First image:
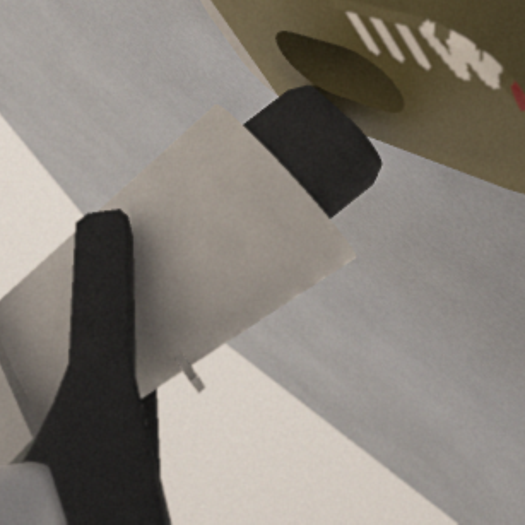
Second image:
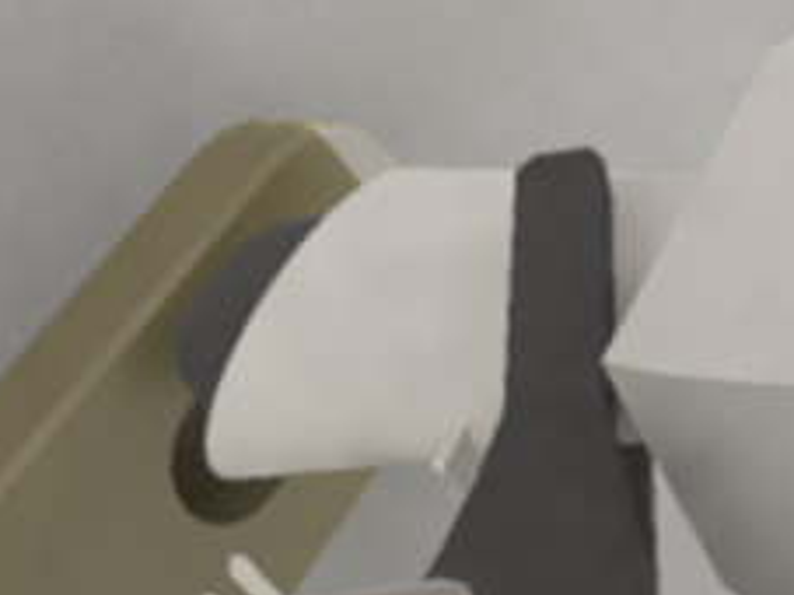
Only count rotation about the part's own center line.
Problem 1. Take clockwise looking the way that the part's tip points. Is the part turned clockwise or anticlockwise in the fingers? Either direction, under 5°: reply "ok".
ok
